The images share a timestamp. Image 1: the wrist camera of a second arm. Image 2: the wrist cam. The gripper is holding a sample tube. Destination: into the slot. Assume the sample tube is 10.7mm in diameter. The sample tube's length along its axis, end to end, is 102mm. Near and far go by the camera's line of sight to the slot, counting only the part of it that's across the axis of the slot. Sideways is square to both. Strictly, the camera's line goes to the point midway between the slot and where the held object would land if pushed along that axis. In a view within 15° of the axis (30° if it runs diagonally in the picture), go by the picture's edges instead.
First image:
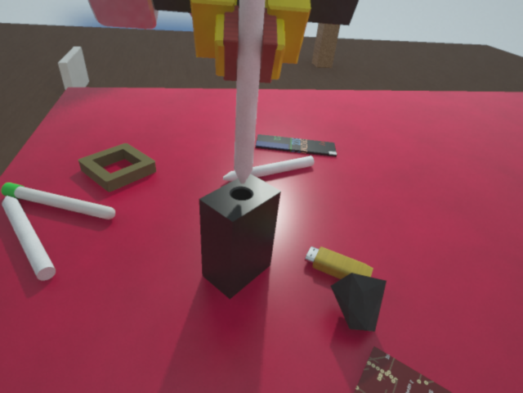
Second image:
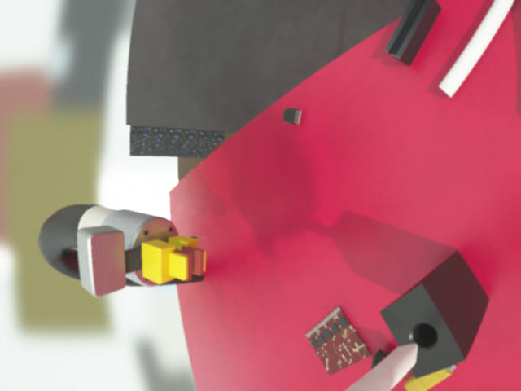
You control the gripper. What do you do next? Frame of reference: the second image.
It's lined up and straight, so push it straight in.
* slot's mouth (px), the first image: x=241, y=193
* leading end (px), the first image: x=242, y=182
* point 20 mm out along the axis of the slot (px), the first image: x=243, y=164
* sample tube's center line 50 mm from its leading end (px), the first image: x=247, y=98
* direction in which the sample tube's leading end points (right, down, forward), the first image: [-0.08, 0.80, 0.59]
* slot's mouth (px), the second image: x=423, y=337
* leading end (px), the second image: x=414, y=346
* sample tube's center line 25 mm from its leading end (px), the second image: x=382, y=378
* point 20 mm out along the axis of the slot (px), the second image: x=401, y=360
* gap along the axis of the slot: 8 mm
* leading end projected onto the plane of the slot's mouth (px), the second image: x=422, y=337
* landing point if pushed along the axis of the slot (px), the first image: x=241, y=193
